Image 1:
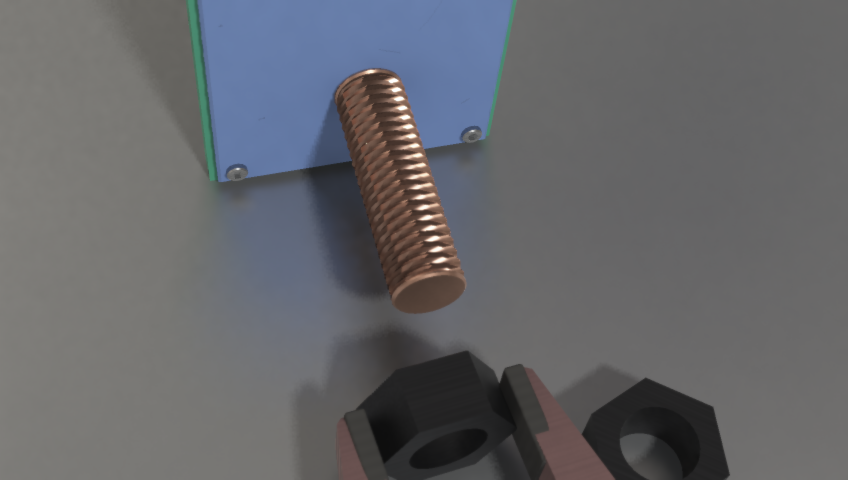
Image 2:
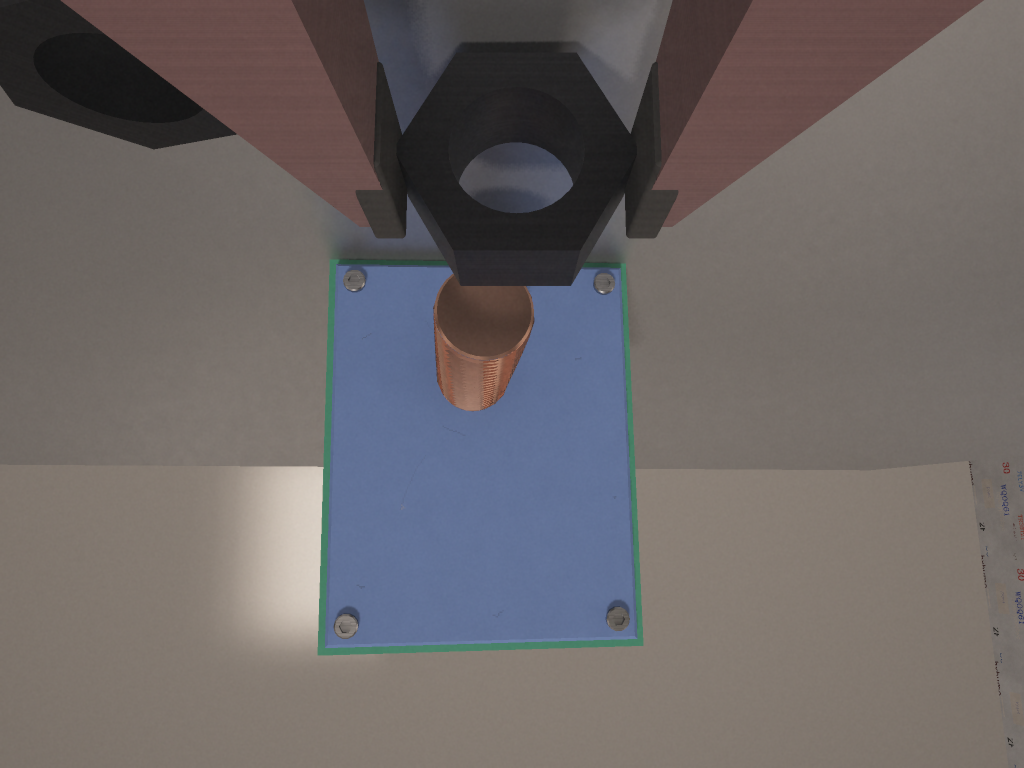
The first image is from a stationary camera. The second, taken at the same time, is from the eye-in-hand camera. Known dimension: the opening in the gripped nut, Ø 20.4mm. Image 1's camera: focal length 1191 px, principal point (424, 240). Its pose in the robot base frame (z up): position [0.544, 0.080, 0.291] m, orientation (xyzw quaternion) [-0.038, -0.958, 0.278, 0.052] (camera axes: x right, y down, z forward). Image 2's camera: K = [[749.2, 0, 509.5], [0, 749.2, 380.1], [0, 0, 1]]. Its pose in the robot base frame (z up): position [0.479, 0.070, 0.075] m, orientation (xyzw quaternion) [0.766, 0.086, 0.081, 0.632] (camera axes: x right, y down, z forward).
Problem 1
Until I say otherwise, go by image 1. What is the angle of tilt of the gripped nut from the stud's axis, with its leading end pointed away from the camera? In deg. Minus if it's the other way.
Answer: -1

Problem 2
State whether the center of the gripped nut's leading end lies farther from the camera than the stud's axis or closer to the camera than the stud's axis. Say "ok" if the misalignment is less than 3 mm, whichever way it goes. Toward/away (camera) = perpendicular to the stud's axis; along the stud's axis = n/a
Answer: Farther

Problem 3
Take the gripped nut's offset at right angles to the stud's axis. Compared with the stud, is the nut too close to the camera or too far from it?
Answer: Too far

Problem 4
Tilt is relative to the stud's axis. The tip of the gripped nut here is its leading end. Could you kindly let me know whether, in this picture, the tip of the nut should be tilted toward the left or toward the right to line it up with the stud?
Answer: The tip should be tilted toward the right.

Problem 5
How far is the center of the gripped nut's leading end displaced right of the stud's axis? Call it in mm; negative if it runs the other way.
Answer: -7.7

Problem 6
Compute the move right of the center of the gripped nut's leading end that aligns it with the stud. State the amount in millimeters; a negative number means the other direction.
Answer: 7.7
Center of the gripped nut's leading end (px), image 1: (425, 388)
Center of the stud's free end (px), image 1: (430, 294)
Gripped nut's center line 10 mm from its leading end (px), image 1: (438, 423)
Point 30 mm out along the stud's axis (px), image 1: (462, 402)
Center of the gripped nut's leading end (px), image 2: (515, 197)
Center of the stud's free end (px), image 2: (484, 310)
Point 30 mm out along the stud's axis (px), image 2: (494, 255)
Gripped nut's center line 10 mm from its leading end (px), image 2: (516, 170)
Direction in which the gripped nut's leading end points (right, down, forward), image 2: [0.00, 0.18, 0.98]
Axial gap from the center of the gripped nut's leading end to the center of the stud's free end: 17.9 mm
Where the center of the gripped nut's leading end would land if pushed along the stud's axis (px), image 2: (507, 236)
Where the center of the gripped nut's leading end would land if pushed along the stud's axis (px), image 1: (407, 327)
